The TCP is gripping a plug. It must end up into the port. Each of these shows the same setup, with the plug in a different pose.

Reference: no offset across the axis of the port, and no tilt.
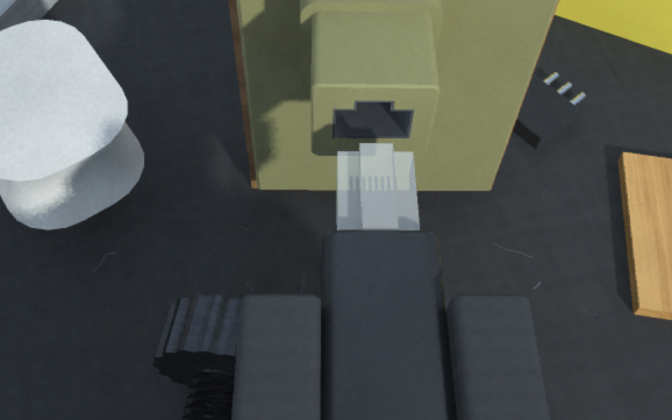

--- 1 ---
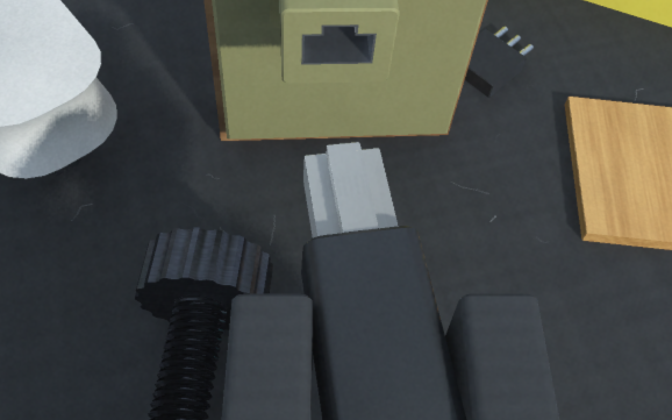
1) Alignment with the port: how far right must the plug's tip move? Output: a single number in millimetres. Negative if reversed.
1
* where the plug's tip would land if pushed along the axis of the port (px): [330, 47]
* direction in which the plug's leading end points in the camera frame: [-0.17, -0.78, 0.60]

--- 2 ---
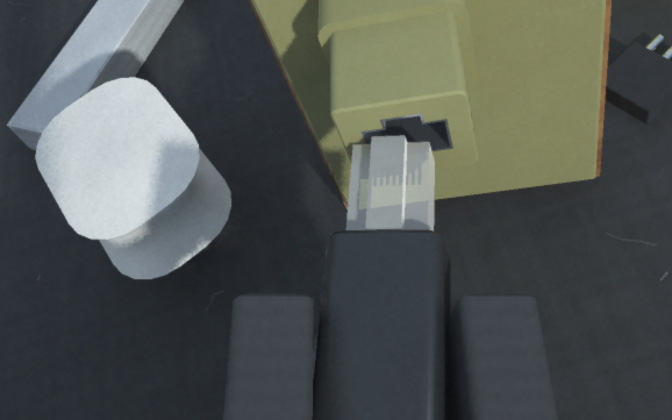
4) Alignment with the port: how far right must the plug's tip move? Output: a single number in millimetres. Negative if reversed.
2
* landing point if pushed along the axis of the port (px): [394, 146]
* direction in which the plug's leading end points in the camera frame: [0.07, -0.85, 0.53]

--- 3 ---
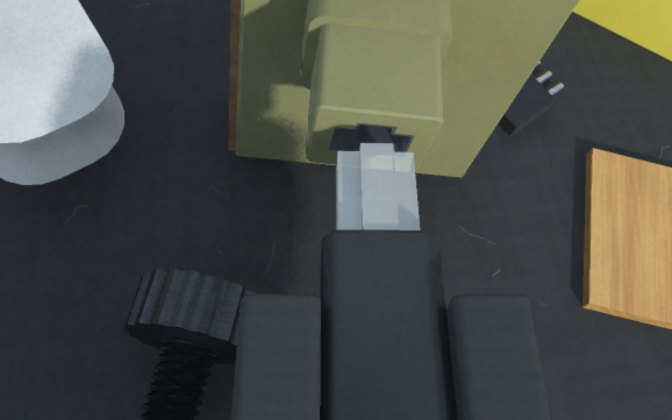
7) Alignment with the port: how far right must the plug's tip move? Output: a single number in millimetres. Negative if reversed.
-1
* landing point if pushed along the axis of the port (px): [374, 133]
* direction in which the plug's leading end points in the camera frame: [-0.02, -0.78, 0.62]

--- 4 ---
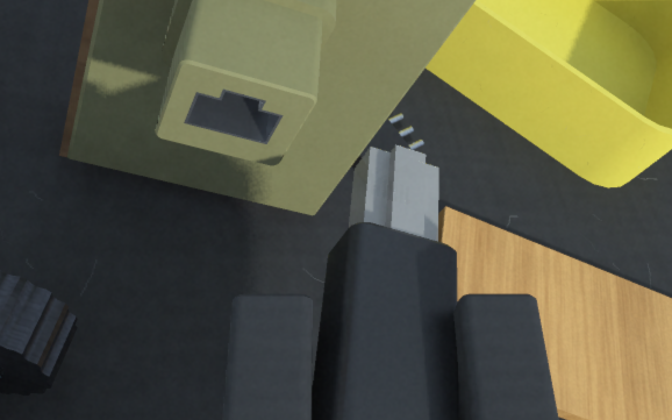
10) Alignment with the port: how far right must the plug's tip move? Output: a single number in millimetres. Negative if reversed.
-25
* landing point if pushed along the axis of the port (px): [396, 164]
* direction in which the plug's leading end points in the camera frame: [0.09, -0.75, 0.65]

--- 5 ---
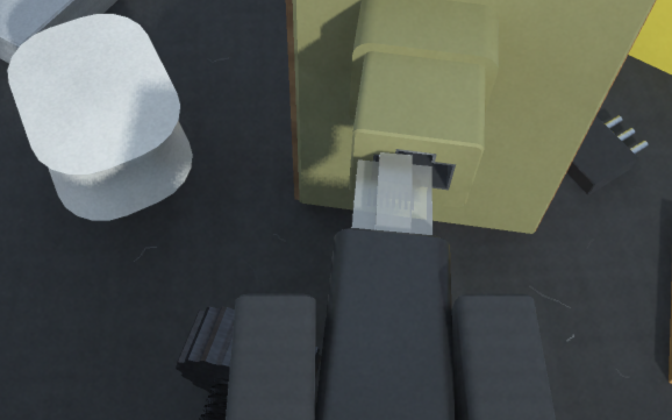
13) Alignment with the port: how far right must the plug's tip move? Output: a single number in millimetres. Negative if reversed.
3
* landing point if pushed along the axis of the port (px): [393, 169]
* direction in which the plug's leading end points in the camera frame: [0.07, -0.70, 0.71]

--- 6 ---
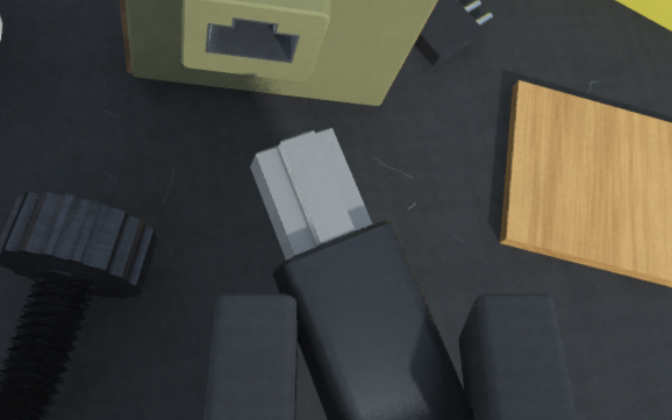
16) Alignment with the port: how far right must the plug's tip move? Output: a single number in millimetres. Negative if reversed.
-7
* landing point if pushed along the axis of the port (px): [295, 64]
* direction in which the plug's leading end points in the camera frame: [-0.38, -0.89, 0.23]
